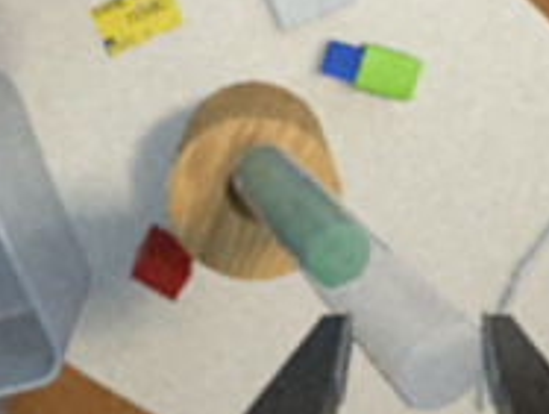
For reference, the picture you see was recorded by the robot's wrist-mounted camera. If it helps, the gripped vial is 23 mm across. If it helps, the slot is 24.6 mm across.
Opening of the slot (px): (259, 192)
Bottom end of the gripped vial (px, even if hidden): (262, 170)
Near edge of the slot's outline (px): (258, 161)
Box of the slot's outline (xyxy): [226, 161, 292, 223]
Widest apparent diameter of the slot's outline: 66 px
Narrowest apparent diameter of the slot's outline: 61 px
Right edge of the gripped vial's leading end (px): (288, 165)
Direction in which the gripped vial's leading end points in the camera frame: [-0.49, -0.32, 0.81]
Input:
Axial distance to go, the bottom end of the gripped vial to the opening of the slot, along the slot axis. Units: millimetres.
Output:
Can't tell exactly at this size: probably 0 to 24 mm. A closer look would help.
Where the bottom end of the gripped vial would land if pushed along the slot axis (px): (261, 167)
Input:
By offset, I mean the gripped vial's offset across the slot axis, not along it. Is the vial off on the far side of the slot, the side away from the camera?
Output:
No
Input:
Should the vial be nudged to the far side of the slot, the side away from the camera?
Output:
Yes
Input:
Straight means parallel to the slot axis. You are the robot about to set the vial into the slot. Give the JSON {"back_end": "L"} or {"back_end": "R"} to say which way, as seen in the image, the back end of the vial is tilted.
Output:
{"back_end": "R"}
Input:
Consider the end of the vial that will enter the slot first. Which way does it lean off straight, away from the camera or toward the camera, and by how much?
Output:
Toward the camera, 2°
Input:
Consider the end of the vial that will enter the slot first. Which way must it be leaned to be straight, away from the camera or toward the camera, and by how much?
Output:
Away from the camera, 2°
